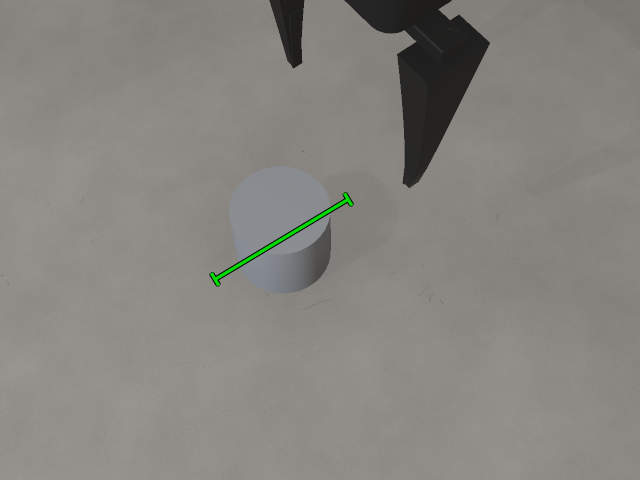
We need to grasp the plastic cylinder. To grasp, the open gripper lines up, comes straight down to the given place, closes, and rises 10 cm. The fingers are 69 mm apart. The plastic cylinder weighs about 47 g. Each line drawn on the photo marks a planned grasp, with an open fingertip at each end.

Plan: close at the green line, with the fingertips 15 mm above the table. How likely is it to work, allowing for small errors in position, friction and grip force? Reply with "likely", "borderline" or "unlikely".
likely

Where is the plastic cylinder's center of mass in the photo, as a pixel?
[281, 230]
